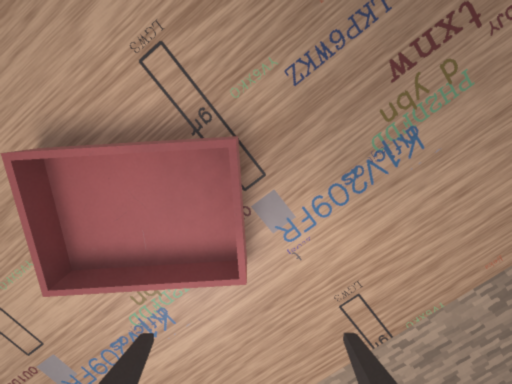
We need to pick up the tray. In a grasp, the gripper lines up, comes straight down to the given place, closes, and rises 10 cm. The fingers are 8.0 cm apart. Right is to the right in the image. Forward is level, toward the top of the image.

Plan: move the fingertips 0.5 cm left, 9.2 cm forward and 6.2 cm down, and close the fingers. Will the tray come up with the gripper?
No

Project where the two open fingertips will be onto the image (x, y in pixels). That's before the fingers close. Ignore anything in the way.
(167, 112) and (311, 114)

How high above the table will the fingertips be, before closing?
0.9 cm

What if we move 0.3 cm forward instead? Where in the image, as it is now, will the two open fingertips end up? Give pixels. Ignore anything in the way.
(153, 330) and (343, 330)

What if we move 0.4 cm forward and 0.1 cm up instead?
(152, 330) and (345, 330)
